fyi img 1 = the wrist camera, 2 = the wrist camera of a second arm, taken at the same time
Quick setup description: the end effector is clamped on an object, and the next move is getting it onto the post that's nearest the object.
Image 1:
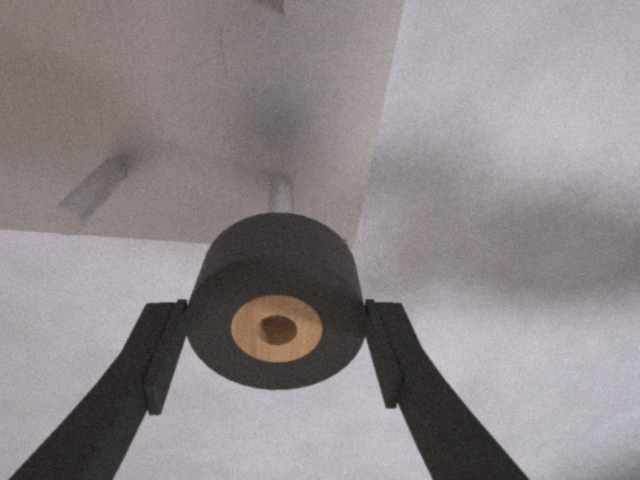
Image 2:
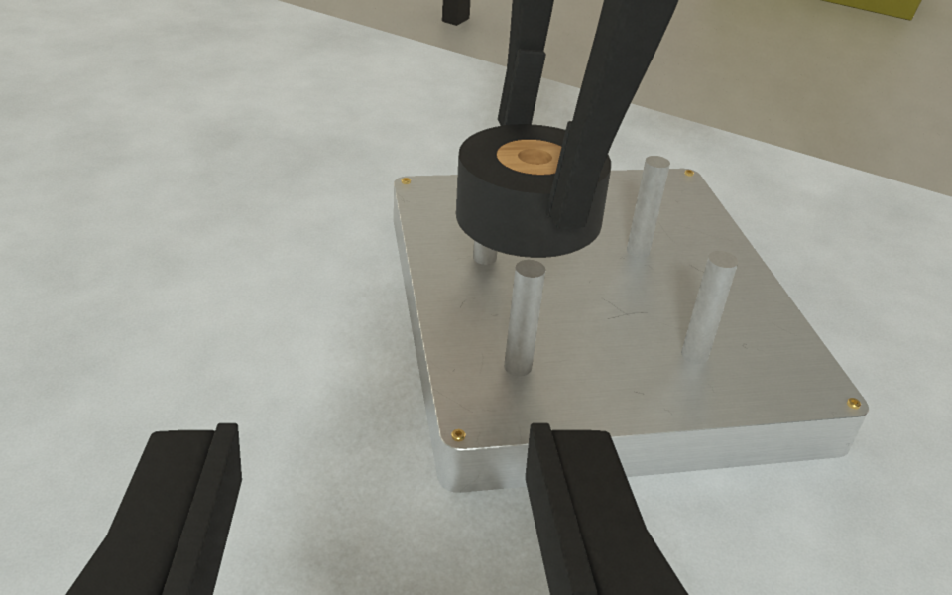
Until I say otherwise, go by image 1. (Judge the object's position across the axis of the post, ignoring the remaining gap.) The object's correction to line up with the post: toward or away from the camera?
Toward

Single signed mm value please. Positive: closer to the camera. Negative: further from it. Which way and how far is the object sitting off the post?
-3

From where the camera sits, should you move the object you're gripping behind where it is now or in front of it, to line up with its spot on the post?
In front

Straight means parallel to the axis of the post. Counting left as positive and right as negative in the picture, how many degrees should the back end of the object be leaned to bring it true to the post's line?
-2.3°

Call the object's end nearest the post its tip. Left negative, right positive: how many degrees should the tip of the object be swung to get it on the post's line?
-2.3°

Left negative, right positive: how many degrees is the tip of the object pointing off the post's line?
2.3°
